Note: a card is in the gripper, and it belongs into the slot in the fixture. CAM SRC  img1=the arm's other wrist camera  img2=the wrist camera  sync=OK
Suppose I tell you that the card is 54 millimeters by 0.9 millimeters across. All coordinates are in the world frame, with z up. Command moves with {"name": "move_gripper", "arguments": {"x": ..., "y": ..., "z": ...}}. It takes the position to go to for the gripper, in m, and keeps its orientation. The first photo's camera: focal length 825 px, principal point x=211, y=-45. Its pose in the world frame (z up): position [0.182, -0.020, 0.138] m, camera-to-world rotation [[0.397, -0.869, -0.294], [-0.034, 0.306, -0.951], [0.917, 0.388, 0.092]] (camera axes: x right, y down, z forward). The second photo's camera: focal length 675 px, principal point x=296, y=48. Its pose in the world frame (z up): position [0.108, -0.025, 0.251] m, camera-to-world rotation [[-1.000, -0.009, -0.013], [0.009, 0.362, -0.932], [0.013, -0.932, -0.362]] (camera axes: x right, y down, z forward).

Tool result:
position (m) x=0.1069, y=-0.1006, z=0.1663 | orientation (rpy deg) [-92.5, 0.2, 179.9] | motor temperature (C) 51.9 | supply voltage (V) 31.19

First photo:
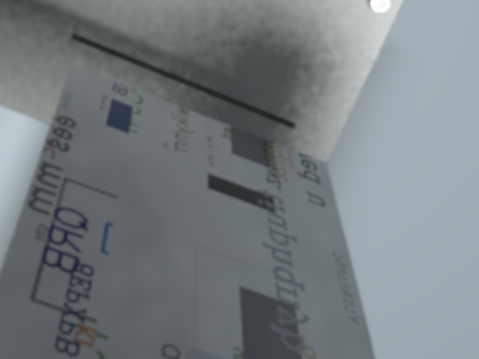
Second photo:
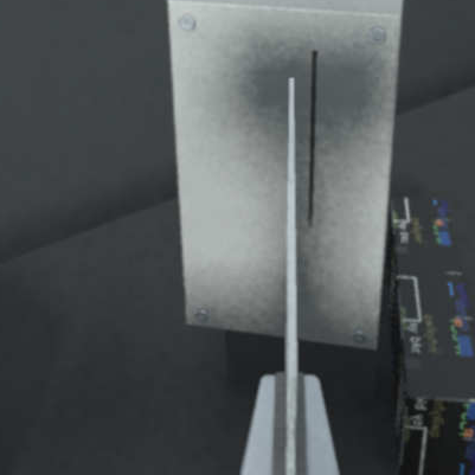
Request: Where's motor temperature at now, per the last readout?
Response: 51.9 C
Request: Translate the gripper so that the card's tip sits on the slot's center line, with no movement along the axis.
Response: {"name": "move_gripper", "arguments": {"x": 0.1051, "y": -0.1003, "z": 0.1638}}
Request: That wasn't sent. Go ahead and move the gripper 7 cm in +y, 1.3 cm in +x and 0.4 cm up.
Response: {"name": "move_gripper", "arguments": {"x": 0.1199, "y": -0.0306, "z": 0.1703}}
